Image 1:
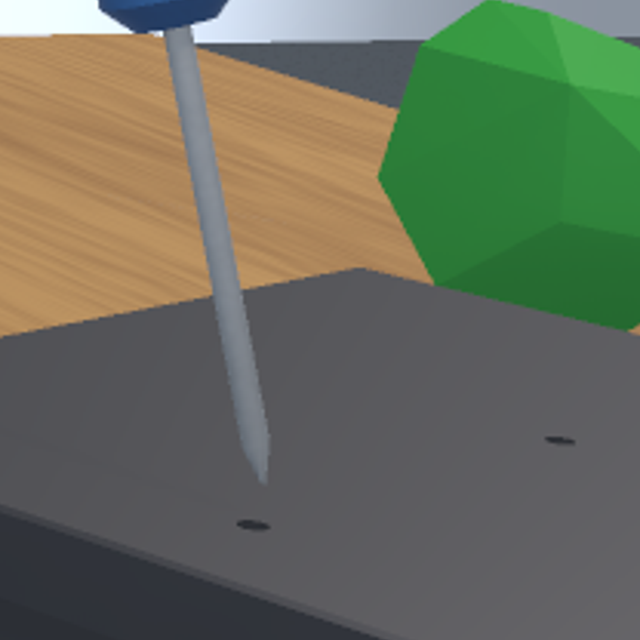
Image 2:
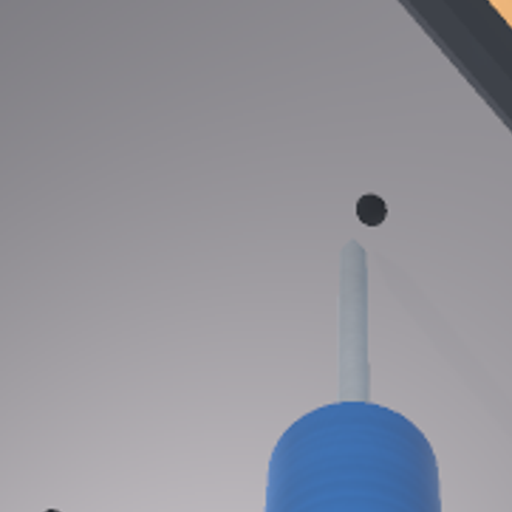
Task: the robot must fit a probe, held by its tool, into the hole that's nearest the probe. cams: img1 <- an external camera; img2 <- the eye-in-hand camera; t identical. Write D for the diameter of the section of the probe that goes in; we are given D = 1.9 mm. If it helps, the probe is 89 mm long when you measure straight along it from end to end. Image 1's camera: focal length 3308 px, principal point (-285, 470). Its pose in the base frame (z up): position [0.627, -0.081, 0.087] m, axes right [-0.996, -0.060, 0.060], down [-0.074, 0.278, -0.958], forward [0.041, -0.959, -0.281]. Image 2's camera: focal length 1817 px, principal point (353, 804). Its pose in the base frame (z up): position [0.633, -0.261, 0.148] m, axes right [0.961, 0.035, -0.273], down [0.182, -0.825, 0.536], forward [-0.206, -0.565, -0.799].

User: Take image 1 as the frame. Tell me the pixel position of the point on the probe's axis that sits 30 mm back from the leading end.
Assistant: (181, 52)
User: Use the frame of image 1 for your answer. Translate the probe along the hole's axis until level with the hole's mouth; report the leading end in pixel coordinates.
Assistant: (259, 519)
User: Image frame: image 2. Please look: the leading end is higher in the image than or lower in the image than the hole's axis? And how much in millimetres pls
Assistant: lower, 1.5 mm
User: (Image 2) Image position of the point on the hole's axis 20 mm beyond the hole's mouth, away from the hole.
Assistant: (286, 298)
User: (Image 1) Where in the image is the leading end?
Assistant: (263, 484)
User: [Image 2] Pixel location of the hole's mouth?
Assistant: (371, 210)
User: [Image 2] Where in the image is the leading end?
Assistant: (353, 240)
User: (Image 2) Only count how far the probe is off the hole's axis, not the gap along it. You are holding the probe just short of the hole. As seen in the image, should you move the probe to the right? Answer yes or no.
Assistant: Yes
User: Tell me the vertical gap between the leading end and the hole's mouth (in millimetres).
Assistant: 2.5 mm
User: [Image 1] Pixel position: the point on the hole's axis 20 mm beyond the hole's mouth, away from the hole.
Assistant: (284, 238)
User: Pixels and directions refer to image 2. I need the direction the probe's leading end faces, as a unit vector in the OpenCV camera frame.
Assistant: [0.00, -0.63, 0.77]
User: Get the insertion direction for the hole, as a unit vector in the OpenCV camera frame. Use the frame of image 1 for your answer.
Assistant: [-0.06, 0.96, 0.28]
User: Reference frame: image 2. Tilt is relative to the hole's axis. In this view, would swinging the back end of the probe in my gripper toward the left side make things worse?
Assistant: No
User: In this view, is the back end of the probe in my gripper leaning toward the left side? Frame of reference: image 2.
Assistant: No
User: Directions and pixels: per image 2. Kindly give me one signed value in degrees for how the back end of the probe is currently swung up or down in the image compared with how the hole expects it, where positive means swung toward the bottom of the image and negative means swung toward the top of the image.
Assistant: +6°
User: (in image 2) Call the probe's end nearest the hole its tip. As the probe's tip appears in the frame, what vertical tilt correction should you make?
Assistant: Tip tilted down
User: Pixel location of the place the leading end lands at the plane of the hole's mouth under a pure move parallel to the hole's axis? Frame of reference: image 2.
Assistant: (362, 230)
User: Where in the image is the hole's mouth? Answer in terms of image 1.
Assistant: (253, 525)
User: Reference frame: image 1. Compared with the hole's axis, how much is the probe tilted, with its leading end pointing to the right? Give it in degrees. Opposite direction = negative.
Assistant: 16
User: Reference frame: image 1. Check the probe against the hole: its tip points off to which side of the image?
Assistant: Right
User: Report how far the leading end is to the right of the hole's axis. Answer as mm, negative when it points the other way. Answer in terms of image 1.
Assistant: 0.4
